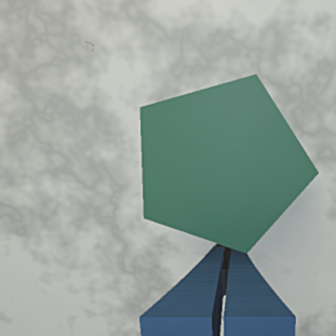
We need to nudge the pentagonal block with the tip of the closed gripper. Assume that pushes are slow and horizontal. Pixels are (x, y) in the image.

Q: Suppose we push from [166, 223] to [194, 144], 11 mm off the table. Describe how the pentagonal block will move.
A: It slides, and turns clockwise by about 25° (seen from above).
